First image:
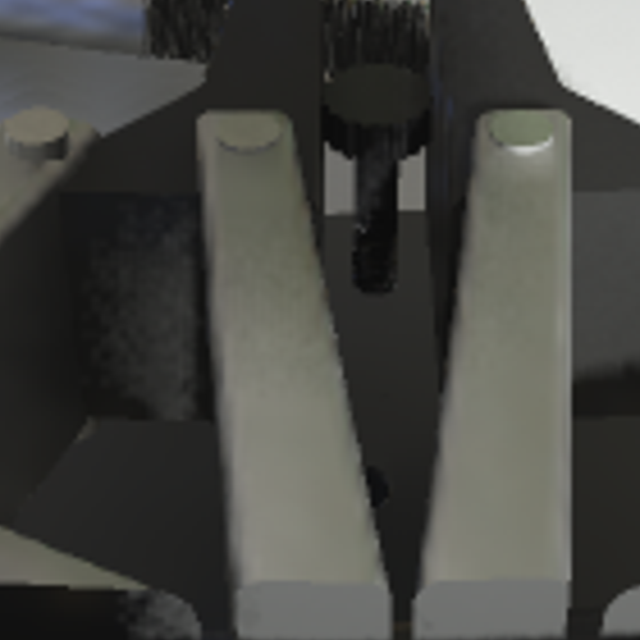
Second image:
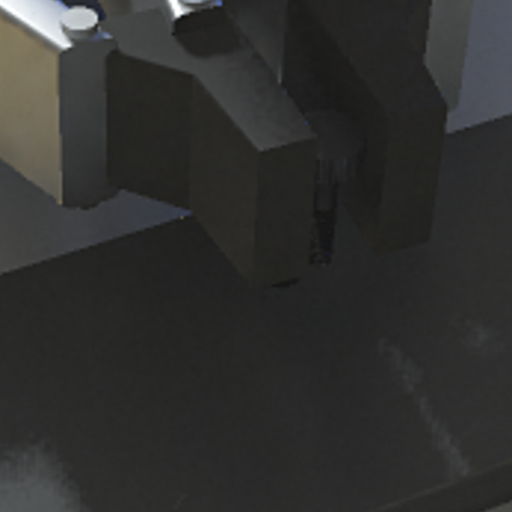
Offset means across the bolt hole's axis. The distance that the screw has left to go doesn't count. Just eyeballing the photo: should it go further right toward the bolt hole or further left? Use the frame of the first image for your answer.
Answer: It should go further left.
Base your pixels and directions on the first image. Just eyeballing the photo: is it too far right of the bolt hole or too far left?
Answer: It's too far right.
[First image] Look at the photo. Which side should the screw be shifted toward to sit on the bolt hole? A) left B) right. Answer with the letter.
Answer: A
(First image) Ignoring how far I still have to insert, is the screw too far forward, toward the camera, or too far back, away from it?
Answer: It's too far back.
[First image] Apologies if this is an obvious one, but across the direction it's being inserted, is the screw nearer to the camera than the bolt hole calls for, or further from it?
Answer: further
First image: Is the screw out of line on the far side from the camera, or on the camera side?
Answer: On the far side from the camera, 12 mm.
